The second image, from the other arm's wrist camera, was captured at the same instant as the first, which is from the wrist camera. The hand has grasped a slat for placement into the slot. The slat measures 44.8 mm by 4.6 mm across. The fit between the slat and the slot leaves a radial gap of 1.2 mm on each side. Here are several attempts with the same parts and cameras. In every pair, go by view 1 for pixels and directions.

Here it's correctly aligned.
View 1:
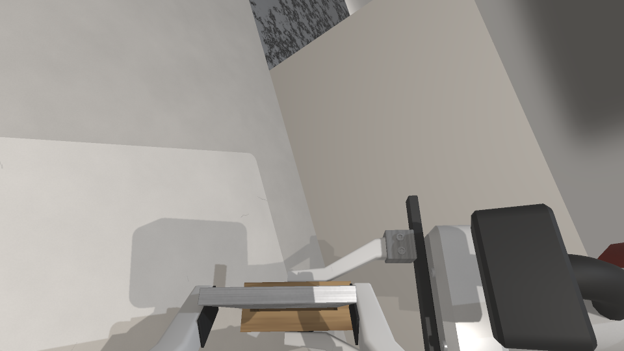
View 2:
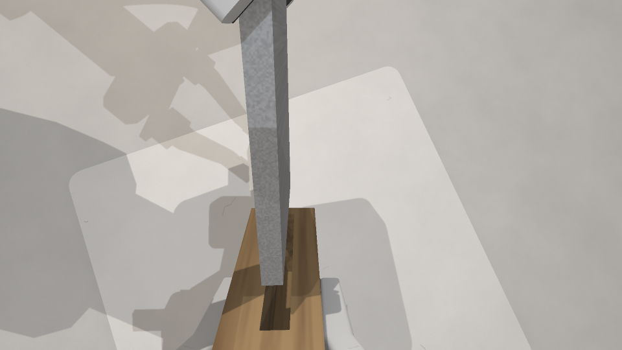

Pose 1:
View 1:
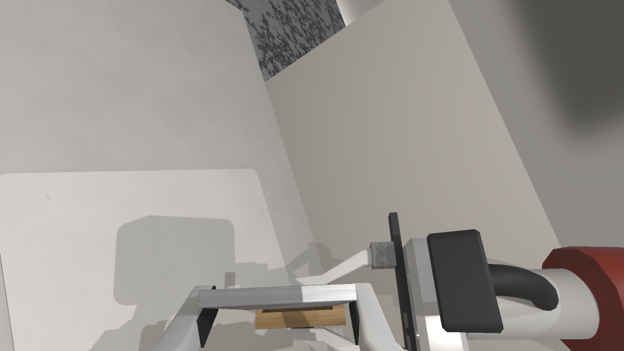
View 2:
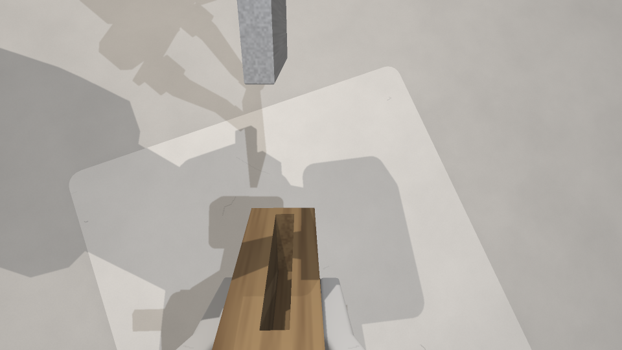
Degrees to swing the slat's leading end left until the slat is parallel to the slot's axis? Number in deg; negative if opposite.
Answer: 0.0
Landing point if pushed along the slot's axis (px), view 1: (297, 305)
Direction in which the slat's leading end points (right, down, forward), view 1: [-0.01, 0.43, 0.90]

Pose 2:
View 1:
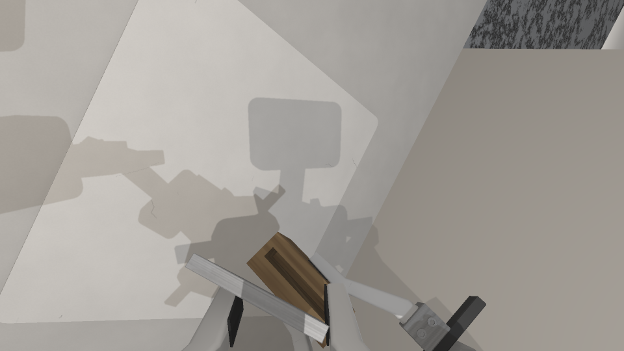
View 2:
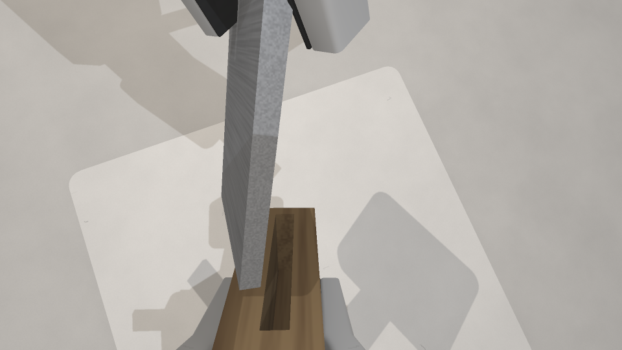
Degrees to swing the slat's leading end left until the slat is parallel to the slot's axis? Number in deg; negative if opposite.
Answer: -2.5
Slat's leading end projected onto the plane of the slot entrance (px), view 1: (281, 300)
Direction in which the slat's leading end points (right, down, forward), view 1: [-0.01, 0.43, 0.90]
